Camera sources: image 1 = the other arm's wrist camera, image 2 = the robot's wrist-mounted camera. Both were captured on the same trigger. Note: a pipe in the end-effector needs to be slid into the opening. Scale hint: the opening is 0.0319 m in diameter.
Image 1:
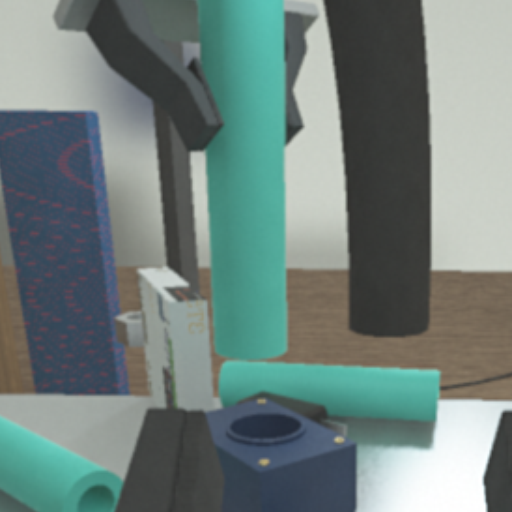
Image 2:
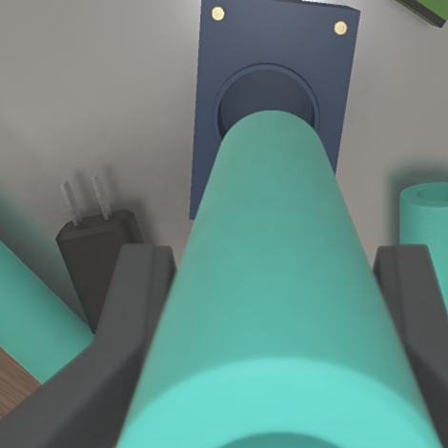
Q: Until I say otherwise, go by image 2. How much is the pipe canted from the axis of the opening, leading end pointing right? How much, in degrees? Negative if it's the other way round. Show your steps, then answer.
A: Leading end at (271, 166)
50 mm back along its center line: (272, 220)
If it were straight, that would be at (271, 229)
The difference has a component of 1.8 px right
At about 4.75 px/mm, that's 1.8 / 4.75 = 0.4 mm
Its back end leans asin(0.4 / 50) = 0° that way
Answer: 0
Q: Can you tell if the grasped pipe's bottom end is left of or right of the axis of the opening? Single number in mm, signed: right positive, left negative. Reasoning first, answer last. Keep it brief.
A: Leading end at (271, 166), opening at (266, 120)
Gap along the axis ≈ 34.3 mm
Pushed straight in, it lands at (272, 138)
Its miss has a component of 5.8 px right
Scale that way ≈ 3.05 px/mm
Offset = 5.8 / 3.05 = 1.9 mm
Answer: 1.9
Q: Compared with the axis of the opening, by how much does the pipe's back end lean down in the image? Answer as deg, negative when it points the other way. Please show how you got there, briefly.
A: Leading end at (271, 166)
50 mm back along its center line: (272, 220)
If it were straight, that would be at (271, 229)
The difference has a component of 8.2 px up in the image
At about 4.47 px/mm, that's 8.2 / 4.47 = 1.8 mm
Its back end leans asin(1.8 / 50) = 2° that way, so its leading end points down in the image
Answer: -2
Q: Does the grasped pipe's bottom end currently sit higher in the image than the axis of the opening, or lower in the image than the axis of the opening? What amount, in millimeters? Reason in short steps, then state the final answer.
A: Leading end at (271, 166), opening at (266, 120)
Gap along the axis ≈ 34.3 mm
Pushed straight in, it lands at (272, 138)
Its miss has a component of 18.0 px down in the image
Scale that way ≈ 3.06 px/mm
Offset = 18.0 / 3.06 = 5.9 mm
Answer: 5.9 mm lower
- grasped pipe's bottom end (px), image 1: (250, 348)
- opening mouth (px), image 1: (265, 425)
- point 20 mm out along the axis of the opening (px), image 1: (264, 382)
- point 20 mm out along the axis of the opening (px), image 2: (265, 134)
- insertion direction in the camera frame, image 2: [0.00, -0.43, 0.90]
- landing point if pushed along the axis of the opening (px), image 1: (254, 423)
